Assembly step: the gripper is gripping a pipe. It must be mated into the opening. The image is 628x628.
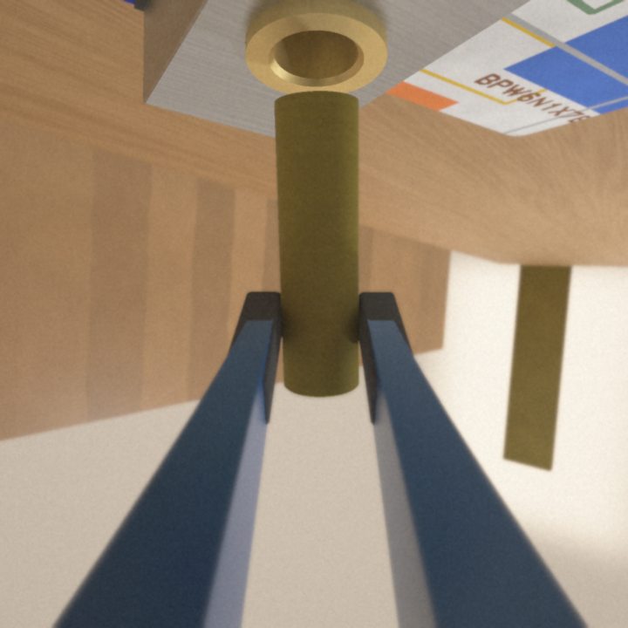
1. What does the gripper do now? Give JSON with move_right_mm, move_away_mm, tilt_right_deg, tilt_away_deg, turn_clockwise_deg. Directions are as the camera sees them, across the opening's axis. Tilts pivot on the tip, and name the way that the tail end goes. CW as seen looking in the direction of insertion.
{"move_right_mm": 0.0, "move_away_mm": 1.7, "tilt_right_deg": -1, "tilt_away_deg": -13, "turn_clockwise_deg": 0}
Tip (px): (316,103)
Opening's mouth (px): (316,61)
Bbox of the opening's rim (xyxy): [274, 34, 358, 83]
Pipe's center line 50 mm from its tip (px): (320,335)
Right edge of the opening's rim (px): (358,61)
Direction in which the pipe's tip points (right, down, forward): [-0.02, -0.98, -0.19]
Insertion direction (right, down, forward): [0.00, -1.00, 0.04]
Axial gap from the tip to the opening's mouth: 10 mm
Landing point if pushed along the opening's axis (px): (316,56)
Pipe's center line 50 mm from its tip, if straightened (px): (317,342)
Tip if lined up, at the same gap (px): (316,106)
